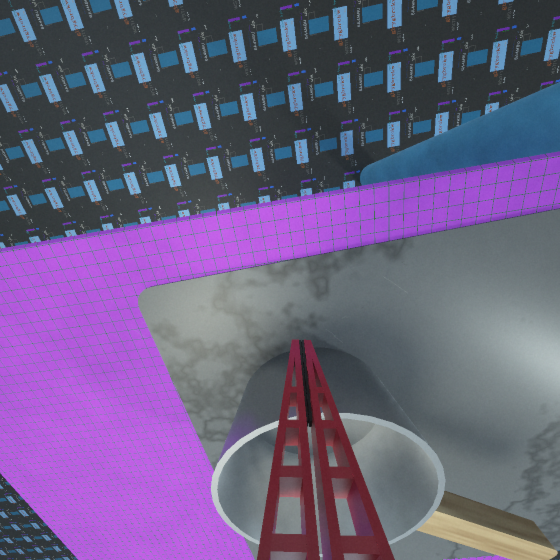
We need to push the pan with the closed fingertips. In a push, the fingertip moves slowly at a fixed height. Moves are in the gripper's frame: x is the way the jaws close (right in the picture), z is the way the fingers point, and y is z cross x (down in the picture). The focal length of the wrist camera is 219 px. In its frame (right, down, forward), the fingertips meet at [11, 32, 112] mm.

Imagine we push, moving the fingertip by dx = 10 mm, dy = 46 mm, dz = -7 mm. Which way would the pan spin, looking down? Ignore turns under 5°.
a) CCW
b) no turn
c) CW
b
